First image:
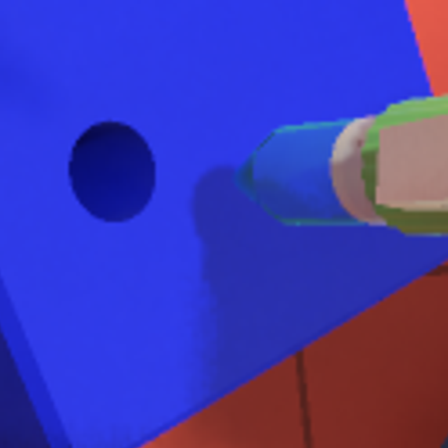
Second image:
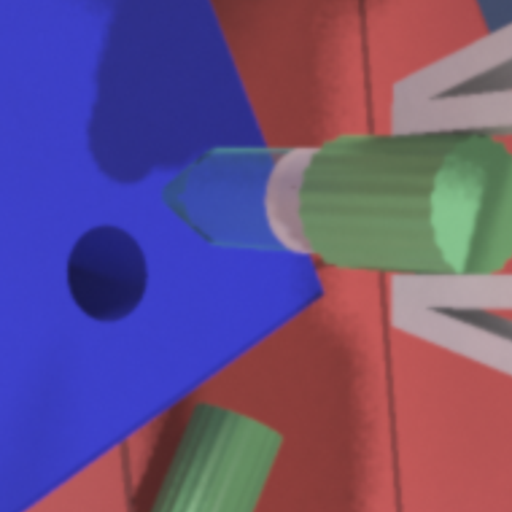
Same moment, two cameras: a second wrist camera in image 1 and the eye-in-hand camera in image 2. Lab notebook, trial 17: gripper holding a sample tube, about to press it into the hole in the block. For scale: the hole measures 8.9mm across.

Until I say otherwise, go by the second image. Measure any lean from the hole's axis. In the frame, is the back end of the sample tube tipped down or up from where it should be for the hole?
down

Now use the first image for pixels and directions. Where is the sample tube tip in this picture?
(243, 178)

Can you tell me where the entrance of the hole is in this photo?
(113, 171)

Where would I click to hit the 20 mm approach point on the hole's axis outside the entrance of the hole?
(257, 163)

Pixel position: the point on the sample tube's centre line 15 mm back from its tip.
(351, 171)

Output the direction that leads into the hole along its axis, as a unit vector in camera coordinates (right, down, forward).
[-0.71, -0.06, 0.70]

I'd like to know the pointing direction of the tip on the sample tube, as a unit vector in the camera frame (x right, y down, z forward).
[-0.67, -0.06, 0.74]

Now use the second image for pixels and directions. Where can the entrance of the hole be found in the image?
(108, 273)

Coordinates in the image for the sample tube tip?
(170, 195)

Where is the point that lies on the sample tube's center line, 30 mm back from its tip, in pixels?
(415, 204)

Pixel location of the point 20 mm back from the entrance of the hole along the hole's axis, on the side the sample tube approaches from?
(247, 273)

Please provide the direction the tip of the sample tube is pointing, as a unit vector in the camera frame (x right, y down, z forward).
[-0.71, -0.12, 0.69]

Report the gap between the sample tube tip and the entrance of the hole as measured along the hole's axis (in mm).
9.4 mm

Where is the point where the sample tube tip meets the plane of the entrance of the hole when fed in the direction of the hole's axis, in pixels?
(108, 198)

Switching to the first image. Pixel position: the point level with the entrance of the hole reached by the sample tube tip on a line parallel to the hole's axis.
(178, 181)

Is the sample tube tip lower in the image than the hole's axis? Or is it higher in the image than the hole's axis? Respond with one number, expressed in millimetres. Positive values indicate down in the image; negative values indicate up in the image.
1.2

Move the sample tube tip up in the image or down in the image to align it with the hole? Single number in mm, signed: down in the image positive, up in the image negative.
-1.2

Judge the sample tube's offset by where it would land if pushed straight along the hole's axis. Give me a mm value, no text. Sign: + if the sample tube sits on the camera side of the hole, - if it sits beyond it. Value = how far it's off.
-6.7

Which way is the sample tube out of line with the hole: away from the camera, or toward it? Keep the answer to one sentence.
It is out of line away from the camera.
